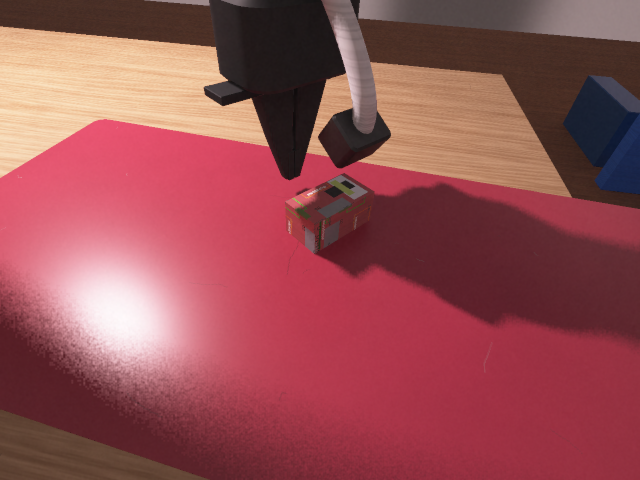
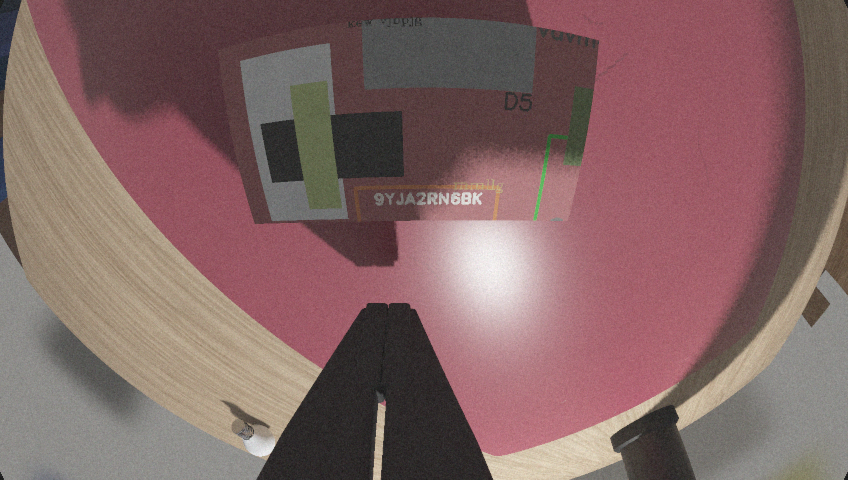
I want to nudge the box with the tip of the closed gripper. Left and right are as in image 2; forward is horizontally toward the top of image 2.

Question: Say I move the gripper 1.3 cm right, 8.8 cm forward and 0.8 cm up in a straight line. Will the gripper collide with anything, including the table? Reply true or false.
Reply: true
